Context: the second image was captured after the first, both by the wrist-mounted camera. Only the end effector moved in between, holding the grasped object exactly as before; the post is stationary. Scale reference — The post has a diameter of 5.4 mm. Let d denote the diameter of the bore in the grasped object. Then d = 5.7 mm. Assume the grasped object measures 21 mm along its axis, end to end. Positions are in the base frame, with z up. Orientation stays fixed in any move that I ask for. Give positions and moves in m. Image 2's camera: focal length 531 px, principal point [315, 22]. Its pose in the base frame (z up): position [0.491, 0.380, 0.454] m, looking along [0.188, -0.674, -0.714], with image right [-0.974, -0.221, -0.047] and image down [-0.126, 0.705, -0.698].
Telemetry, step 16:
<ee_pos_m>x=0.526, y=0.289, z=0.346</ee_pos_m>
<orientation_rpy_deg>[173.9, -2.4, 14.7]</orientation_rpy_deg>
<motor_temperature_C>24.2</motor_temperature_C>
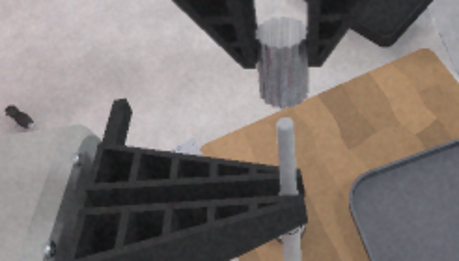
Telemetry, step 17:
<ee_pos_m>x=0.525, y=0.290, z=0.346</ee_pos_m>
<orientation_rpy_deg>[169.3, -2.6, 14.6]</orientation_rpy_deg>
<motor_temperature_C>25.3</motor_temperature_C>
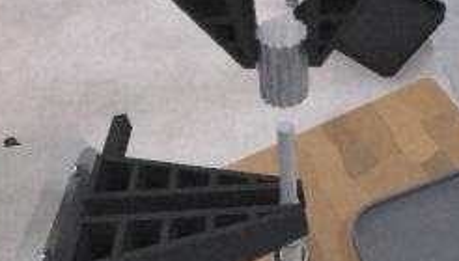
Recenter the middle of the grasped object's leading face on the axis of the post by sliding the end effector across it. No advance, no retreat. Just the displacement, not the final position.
x=0.001, y=-0.001, z=0.000

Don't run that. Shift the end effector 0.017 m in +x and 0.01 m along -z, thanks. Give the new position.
x=0.542, y=0.290, z=0.336

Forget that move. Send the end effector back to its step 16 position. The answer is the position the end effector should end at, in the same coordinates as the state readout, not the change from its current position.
x=0.526, y=0.289, z=0.346
